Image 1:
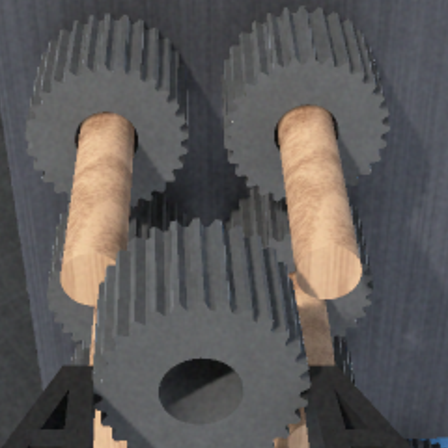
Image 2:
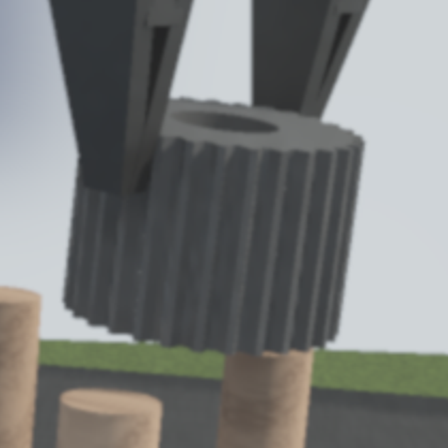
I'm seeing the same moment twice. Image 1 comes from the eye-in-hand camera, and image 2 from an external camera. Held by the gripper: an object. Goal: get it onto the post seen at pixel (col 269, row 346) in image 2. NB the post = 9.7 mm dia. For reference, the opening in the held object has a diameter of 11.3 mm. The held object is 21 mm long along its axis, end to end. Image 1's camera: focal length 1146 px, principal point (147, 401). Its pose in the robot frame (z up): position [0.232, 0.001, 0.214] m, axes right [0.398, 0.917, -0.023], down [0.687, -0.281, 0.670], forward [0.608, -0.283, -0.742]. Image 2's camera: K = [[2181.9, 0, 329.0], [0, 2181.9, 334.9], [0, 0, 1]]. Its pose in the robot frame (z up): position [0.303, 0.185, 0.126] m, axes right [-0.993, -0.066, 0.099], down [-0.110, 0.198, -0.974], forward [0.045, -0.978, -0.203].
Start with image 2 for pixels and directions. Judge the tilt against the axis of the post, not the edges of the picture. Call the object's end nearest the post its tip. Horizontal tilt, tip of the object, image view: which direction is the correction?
Right
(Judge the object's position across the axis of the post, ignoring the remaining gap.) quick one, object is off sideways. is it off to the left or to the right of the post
to the left
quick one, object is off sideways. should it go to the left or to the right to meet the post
to the right
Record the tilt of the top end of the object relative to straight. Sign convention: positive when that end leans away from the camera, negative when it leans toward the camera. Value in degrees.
-3°
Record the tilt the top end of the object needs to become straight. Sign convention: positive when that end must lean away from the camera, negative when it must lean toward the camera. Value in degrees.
3°
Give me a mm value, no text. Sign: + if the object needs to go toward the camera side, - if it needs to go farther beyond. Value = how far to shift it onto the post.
-13.4
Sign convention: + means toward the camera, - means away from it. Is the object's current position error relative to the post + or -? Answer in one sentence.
The error is +.
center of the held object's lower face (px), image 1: (195, 304)
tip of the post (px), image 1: (92, 279)
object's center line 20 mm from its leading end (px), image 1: (200, 389)
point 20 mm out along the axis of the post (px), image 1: (84, 366)
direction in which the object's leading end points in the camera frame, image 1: [0.00, -0.63, 0.78]
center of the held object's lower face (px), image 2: (200, 316)
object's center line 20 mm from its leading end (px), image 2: (224, 127)
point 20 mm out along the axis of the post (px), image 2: (286, 166)
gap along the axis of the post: 5.3 mm
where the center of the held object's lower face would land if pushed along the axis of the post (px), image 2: (196, 366)
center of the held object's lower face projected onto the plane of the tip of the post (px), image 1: (195, 282)
